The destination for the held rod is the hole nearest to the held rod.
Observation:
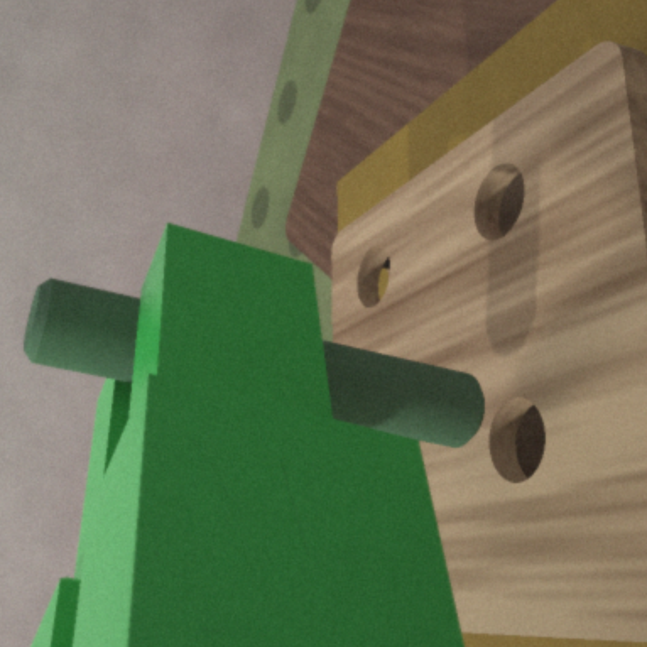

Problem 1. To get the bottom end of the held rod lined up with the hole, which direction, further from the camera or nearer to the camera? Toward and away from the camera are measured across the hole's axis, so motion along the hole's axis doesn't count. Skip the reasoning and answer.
nearer
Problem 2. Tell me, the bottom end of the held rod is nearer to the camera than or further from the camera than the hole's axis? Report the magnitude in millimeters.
further, 3 mm
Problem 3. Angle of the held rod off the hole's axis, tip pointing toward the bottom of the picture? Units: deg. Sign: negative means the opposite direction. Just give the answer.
4.6
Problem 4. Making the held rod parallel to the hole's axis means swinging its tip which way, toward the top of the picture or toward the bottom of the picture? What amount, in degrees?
up, 4.6°
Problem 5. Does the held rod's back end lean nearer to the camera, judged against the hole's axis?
no
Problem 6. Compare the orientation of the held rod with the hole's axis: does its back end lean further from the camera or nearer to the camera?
further
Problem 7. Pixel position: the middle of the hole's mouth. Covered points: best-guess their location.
(516, 439)
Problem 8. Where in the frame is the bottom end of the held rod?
(467, 411)
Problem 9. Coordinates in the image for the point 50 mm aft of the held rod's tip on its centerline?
(185, 351)
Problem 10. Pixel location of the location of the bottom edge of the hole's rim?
(512, 482)
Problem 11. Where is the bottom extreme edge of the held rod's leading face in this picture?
(463, 440)
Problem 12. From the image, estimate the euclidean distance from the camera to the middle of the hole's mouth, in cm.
16.3 cm
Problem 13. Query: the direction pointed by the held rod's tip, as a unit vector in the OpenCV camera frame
[0.94, 0.22, 0.28]
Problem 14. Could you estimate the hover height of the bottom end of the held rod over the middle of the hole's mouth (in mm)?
8 mm
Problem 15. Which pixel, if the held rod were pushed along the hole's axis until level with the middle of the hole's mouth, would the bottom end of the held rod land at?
(505, 416)
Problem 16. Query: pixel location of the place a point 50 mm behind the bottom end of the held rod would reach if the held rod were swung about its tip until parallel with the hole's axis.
(187, 377)
